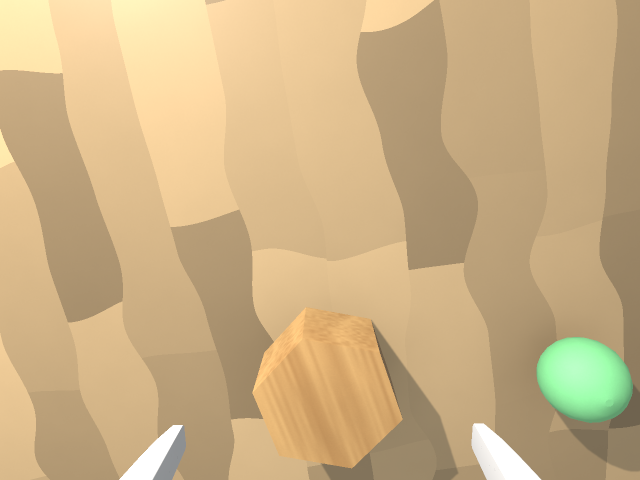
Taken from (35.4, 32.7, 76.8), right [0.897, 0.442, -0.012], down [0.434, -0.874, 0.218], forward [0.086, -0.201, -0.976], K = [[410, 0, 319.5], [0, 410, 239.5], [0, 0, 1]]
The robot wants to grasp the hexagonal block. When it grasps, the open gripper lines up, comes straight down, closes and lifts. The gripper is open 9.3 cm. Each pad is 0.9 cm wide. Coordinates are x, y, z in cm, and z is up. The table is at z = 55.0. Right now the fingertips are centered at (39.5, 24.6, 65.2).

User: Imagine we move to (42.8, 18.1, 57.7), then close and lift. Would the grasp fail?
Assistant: Yes.

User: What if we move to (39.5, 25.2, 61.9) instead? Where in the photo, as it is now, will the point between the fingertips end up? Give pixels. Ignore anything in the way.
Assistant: (332, 366)

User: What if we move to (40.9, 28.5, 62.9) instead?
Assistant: (410, 323)

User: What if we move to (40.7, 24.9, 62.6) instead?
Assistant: (358, 396)

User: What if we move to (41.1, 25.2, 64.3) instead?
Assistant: (374, 422)

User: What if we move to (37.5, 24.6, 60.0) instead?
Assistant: (285, 337)

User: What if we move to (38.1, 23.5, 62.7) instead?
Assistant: (281, 399)

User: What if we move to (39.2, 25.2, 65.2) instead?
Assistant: (326, 416)
